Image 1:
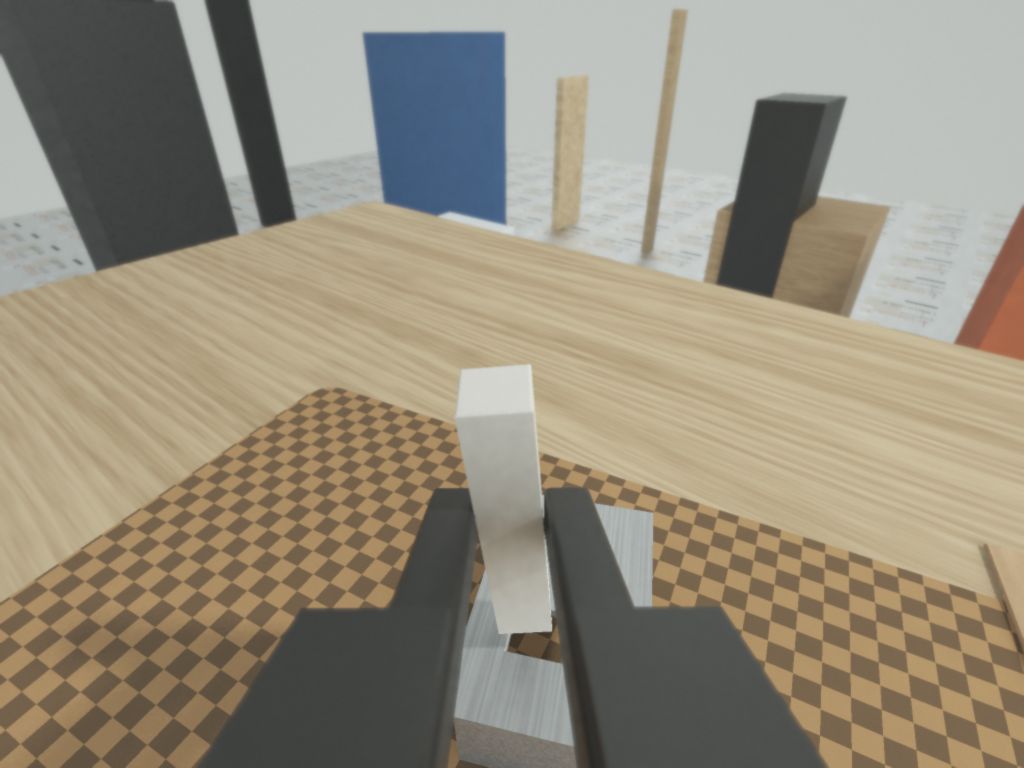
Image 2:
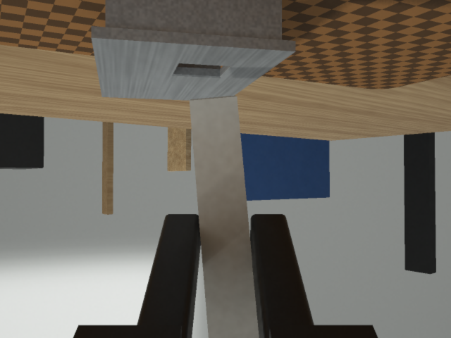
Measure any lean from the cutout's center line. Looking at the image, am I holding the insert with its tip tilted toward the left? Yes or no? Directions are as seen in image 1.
No
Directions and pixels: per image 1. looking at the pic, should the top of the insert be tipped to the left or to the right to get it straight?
right
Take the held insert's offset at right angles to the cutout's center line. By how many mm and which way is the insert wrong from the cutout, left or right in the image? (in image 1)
4.3 mm left
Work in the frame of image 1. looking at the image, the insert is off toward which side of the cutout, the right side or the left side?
the left side
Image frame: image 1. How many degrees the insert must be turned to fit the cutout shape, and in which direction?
13.2° clockwise
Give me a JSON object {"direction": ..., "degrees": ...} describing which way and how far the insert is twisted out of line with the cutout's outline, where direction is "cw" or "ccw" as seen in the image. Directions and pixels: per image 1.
{"direction": "ccw", "degrees": 13.2}
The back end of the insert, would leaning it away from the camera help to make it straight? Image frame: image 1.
Yes
